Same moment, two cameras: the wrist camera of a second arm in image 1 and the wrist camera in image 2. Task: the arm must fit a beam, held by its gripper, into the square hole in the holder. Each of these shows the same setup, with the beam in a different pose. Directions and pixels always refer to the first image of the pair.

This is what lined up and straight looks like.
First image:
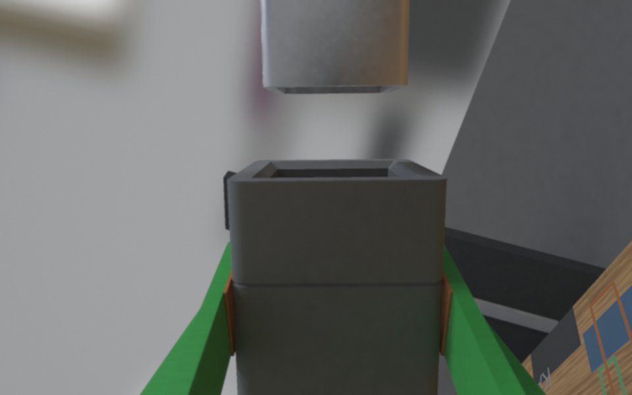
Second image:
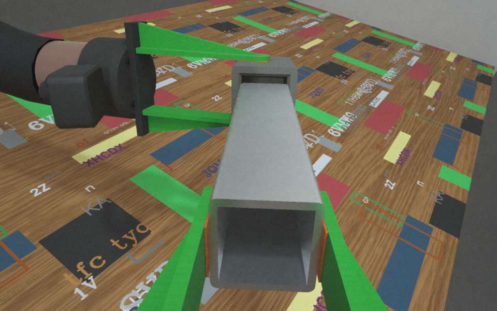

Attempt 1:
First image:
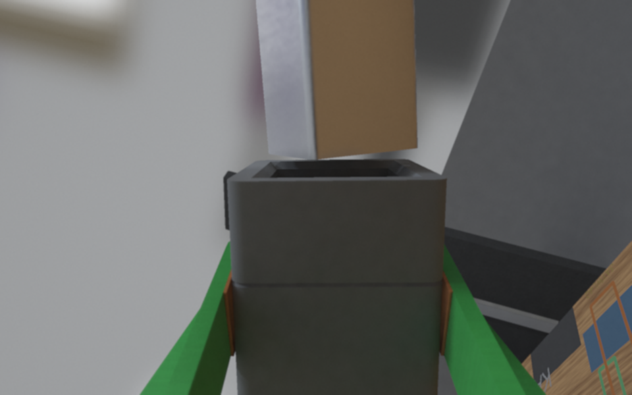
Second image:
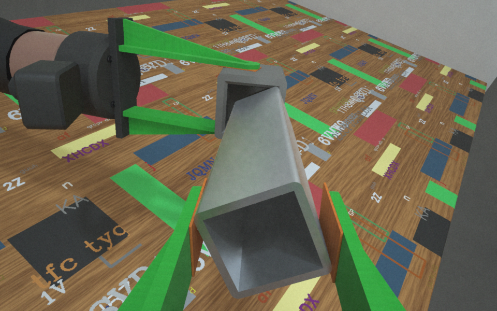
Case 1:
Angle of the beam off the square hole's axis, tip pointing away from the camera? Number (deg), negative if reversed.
0
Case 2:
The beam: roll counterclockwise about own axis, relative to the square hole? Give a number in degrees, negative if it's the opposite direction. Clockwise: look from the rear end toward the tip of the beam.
27
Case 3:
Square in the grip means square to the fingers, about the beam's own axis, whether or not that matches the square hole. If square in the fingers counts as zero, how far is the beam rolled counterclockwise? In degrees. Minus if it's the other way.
23
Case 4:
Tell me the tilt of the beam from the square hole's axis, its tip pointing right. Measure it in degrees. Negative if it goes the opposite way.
3
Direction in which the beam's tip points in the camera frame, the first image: [0.07, 0.98, 0.18]

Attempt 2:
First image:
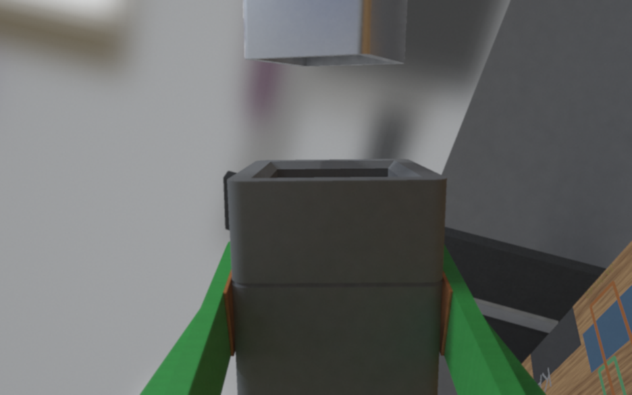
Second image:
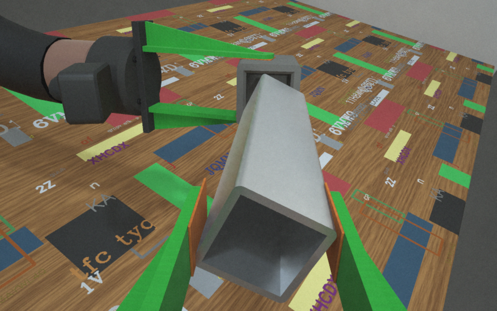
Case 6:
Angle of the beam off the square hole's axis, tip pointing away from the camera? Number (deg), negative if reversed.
3
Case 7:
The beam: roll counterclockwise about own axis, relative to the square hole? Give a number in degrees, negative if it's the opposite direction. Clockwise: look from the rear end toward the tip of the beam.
-25
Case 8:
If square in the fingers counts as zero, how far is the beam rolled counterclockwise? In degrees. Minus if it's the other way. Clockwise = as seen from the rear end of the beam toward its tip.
-25
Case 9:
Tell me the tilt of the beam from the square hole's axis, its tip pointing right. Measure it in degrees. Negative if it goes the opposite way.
-1
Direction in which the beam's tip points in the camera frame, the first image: [0.00, 0.97, 0.23]

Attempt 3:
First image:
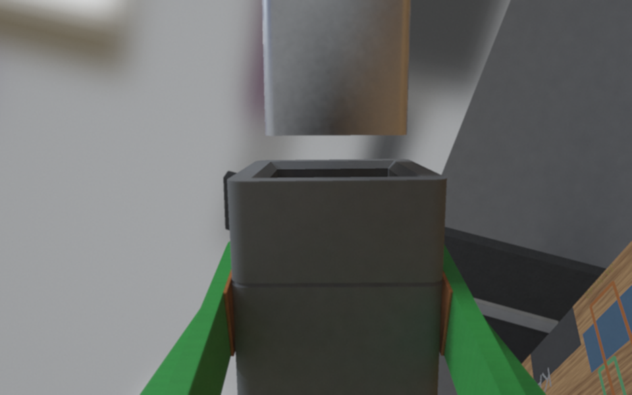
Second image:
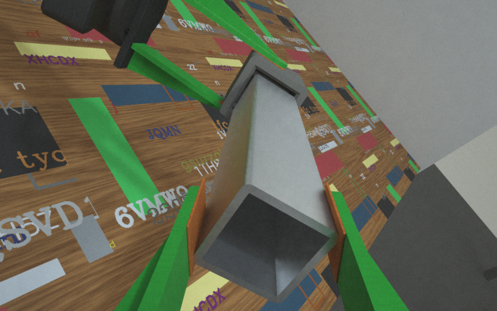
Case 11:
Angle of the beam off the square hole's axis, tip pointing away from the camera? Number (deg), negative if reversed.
0
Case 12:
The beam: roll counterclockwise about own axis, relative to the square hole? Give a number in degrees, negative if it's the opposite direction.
0
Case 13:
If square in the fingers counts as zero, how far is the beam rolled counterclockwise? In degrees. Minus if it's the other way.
-30
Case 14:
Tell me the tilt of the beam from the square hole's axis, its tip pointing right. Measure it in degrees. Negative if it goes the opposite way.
0
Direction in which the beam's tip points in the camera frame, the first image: [0.01, 0.98, 0.18]

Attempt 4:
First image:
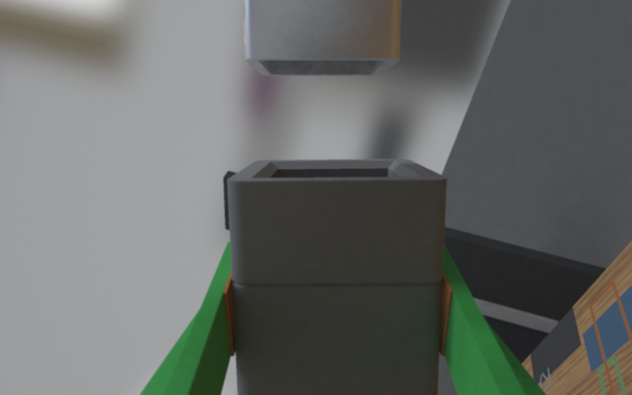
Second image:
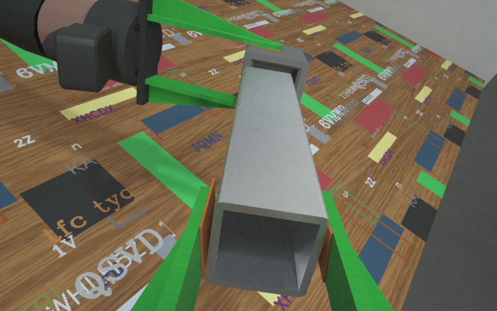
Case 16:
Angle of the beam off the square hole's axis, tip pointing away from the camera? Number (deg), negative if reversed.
-1
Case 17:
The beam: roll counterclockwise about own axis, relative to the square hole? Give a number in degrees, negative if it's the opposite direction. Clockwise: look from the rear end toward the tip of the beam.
1
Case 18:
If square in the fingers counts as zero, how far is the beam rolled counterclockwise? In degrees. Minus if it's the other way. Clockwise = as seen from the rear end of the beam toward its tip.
-8
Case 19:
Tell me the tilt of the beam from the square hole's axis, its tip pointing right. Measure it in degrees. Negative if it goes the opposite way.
-1
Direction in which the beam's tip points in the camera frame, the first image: [0.00, 0.99, 0.17]
